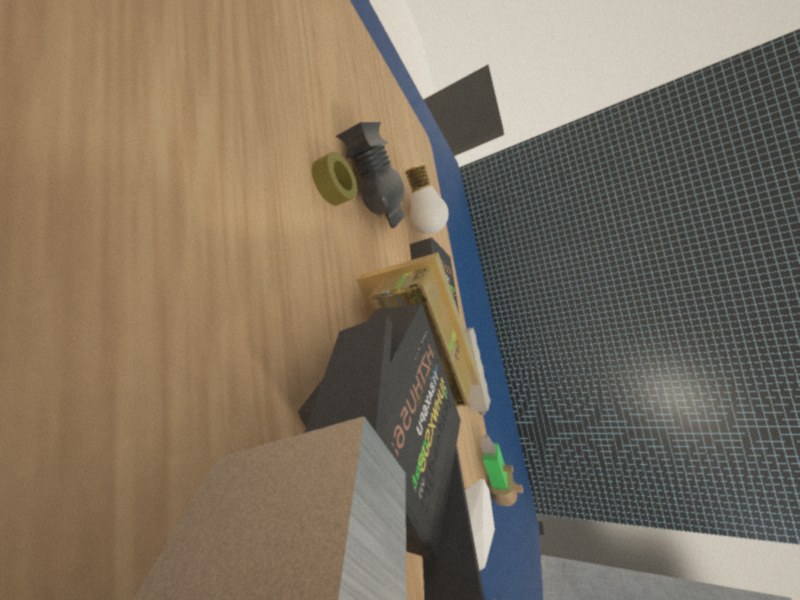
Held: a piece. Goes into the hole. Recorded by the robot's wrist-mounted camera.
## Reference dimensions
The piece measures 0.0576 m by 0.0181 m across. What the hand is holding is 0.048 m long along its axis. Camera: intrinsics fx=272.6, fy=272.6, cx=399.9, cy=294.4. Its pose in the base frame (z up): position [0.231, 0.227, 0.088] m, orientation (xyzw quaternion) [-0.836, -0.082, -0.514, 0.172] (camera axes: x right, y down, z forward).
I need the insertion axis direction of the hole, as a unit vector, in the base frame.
[0.68, 0.73, 0.00]
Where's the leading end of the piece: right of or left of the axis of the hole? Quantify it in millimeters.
right, 2 mm
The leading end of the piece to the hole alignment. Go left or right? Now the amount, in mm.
left, 2 mm
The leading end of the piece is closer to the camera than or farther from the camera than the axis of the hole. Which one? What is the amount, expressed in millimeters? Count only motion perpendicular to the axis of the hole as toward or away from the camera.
closer, 2 mm
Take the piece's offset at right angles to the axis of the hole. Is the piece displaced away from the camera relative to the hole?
No
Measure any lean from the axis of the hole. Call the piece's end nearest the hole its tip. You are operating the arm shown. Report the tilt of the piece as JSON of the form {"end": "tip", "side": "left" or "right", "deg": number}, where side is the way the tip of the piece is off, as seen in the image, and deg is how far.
{"end": "tip", "side": "right", "deg": 2.4}
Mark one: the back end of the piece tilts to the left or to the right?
left
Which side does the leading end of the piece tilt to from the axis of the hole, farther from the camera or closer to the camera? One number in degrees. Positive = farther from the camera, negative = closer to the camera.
-1.9
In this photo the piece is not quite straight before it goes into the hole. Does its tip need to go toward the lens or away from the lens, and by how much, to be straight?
Away from the lens, 1.9°
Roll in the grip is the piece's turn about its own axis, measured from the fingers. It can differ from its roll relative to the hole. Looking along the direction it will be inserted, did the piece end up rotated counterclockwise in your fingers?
No
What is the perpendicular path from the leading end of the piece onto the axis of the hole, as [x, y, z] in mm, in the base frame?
[0.6, -0.5, -2.8]
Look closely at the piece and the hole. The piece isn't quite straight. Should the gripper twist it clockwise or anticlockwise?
anticlockwise
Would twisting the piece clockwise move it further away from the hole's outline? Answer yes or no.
Yes
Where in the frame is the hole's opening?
(421, 354)
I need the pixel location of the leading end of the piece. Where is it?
(422, 366)
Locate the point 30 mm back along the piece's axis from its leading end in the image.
(396, 433)
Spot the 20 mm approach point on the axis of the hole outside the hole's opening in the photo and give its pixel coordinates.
(409, 389)
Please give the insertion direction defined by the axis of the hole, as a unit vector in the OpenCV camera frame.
[0.28, -0.46, 0.84]
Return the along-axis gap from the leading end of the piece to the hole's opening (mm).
9 mm
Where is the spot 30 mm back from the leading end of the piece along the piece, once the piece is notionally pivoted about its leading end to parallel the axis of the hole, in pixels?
(401, 433)
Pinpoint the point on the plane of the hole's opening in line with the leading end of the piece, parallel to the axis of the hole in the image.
(426, 351)
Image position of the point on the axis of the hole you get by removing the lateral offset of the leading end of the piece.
(416, 368)
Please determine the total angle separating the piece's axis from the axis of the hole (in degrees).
3.1°
